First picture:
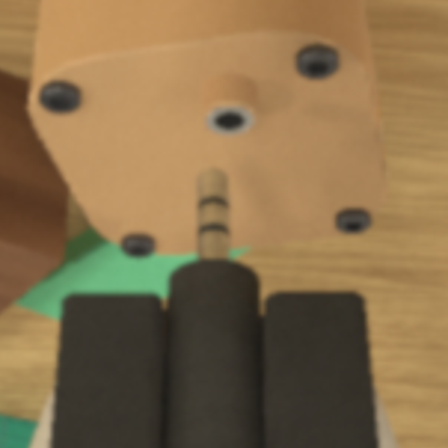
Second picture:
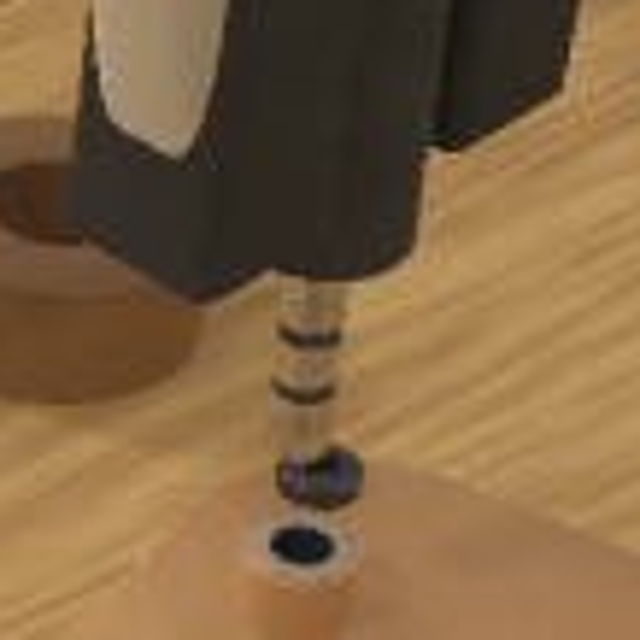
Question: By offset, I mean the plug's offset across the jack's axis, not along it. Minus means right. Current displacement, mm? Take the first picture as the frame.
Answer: 2 mm
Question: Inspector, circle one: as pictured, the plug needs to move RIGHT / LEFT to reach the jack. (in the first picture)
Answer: Right
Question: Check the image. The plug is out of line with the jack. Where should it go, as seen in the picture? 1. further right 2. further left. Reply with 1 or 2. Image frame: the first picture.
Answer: 1
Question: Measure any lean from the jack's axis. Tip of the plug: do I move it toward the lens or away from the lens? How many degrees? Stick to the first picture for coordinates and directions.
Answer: Toward the lens, 2°
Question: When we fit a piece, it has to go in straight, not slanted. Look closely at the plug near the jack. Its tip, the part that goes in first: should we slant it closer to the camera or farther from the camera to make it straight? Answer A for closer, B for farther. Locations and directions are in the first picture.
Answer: A
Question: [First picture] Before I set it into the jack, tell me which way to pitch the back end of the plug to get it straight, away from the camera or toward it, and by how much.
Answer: Away from the camera by 2°
